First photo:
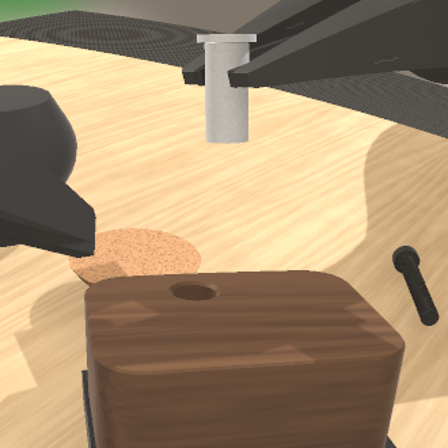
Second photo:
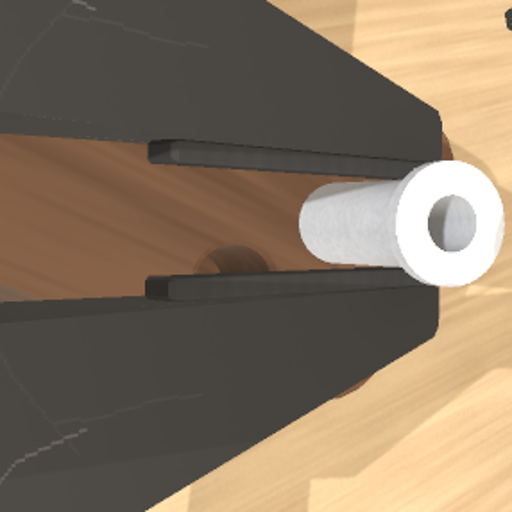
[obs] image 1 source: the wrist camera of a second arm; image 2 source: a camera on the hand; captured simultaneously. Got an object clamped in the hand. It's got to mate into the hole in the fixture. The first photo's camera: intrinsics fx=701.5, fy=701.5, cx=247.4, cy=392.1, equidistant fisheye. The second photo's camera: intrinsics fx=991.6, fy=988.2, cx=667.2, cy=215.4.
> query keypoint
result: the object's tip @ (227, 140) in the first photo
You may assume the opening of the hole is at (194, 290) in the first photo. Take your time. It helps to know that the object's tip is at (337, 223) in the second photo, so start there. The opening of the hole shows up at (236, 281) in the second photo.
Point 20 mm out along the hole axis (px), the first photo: (197, 222)
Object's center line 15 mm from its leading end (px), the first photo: (226, 83)
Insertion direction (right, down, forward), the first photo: [-0.07, 0.86, 0.51]
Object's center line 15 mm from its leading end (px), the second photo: (395, 223)
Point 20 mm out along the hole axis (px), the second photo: (285, 278)
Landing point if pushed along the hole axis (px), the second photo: (218, 240)
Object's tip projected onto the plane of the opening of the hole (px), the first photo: (217, 296)
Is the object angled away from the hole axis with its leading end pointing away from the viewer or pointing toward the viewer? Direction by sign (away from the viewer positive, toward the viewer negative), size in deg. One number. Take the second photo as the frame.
-1
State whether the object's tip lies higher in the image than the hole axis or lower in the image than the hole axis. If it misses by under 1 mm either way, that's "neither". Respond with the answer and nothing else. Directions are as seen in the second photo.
Higher
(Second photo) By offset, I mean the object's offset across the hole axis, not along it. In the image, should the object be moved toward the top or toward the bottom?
Bottom
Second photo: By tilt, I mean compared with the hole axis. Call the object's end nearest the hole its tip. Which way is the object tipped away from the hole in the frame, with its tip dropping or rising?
rising
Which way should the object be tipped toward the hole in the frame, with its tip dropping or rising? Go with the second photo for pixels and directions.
dropping
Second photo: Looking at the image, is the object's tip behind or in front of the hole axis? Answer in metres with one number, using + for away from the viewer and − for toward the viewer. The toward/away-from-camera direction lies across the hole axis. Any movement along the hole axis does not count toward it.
-0.002
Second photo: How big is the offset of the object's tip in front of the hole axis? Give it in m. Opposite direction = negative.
+0.002
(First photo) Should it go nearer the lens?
No
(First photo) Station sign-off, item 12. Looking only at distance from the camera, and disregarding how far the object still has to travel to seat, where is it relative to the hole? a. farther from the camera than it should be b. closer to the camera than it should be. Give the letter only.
b
